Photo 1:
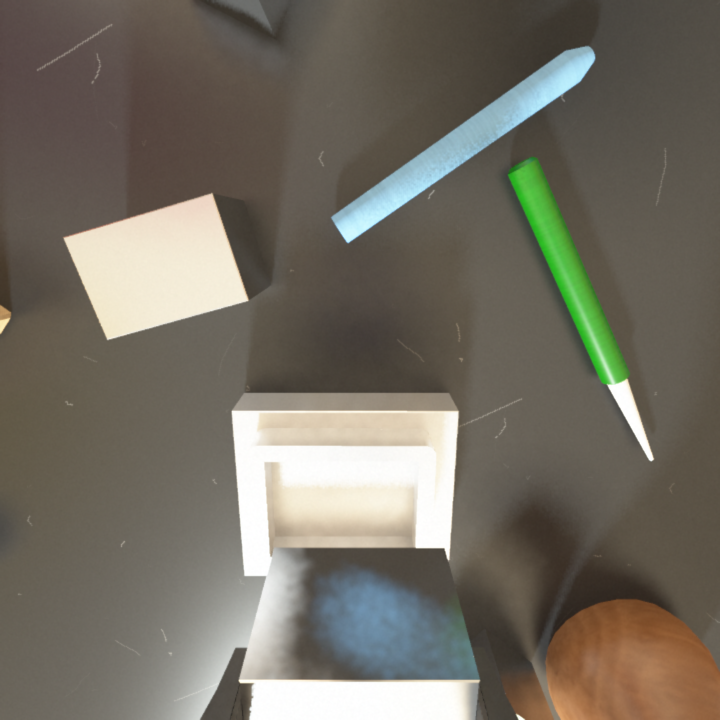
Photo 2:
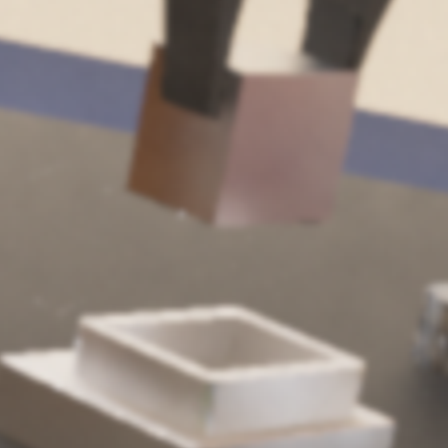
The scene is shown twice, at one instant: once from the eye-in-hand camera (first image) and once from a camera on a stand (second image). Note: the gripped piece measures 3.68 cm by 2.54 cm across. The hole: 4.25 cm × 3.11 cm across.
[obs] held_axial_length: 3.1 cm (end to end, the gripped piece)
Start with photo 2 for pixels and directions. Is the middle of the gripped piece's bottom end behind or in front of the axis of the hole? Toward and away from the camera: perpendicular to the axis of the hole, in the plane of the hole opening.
In front

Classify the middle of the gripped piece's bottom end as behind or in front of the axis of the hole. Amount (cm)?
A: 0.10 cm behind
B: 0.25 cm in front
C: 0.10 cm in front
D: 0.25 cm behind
B

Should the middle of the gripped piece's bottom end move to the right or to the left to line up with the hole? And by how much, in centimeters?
Right, 0.47 cm

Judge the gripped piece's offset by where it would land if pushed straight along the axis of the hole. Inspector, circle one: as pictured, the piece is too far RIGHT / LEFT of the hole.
Left
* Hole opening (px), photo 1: [341, 511]
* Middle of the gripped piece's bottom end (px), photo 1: [359, 595]
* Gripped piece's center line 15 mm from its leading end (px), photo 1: [359, 654]
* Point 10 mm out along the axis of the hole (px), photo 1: [340, 533]
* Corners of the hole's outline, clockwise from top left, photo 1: [263, 461], [419, 461], [415, 557], [269, 557]
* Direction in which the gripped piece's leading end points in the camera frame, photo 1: [0.00, -0.27, 0.96]
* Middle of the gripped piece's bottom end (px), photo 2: [229, 207]
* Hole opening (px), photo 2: [224, 342]
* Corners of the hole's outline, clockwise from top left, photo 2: [104, 324], [237, 315], [341, 359], [210, 372]
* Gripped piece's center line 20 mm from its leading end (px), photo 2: [248, 110]
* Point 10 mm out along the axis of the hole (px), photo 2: [233, 297]
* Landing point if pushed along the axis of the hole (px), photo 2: [202, 341]
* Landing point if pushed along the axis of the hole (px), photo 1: [359, 517]

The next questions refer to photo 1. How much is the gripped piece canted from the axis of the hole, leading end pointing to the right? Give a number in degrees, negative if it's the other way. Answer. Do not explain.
0
